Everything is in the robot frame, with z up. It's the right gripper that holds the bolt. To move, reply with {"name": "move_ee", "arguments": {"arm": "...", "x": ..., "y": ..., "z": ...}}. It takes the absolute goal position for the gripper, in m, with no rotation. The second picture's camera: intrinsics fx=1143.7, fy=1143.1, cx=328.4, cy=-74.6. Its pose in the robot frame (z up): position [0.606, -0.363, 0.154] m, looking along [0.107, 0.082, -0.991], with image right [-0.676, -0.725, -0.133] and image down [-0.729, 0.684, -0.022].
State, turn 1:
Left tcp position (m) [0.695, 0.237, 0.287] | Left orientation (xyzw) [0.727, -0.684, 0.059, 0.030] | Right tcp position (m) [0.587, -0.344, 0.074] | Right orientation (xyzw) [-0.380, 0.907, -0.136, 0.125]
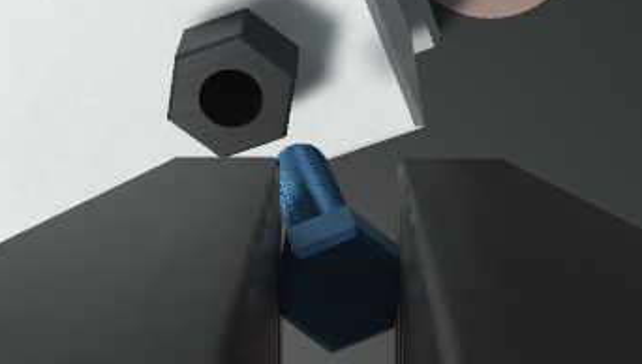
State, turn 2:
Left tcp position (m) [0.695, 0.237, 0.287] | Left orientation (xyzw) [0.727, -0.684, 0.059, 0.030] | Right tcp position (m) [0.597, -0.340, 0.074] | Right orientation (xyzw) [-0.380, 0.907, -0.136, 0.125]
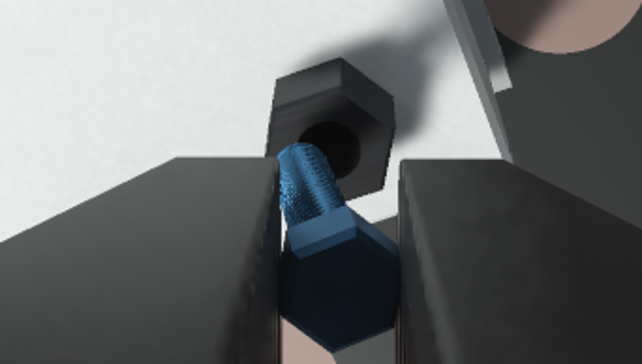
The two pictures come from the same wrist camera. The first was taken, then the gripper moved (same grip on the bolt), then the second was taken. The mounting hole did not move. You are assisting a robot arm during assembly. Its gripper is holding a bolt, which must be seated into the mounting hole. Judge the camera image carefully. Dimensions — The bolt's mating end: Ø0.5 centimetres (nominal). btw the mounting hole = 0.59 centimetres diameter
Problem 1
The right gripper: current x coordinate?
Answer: 0.597
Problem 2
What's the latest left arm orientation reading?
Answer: [0.727, -0.684, 0.059, 0.030]
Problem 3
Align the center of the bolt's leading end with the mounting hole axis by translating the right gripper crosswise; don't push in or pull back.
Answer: {"name": "move_ee", "arguments": {"arm": "right", "x": 0.595, "y": -0.342, "z": 0.074}}
